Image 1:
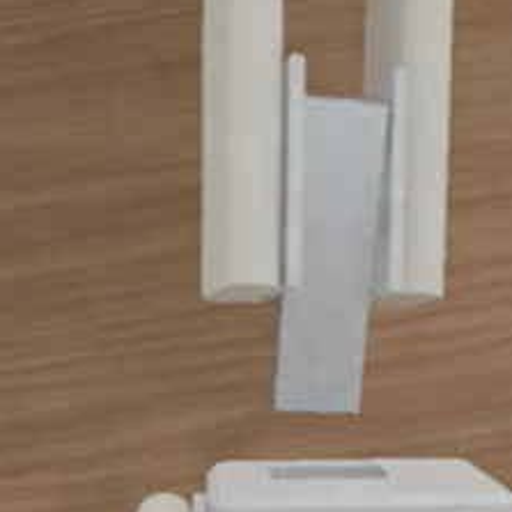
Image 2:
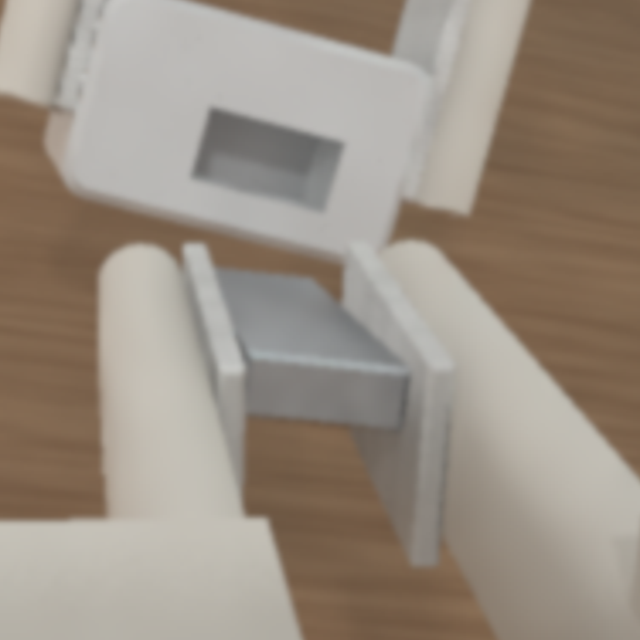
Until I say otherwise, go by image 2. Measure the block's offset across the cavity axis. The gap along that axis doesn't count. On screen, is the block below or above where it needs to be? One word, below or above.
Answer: below
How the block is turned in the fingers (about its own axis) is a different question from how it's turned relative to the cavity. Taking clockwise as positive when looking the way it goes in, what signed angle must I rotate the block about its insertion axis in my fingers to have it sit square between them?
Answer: -7°
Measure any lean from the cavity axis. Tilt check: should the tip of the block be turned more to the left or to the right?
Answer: left
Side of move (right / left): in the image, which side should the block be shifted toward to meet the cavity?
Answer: Right
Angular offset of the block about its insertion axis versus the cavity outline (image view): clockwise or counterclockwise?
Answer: counterclockwise
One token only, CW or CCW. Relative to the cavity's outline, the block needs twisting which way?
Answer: CW
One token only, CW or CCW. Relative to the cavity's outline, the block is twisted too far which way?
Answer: CCW
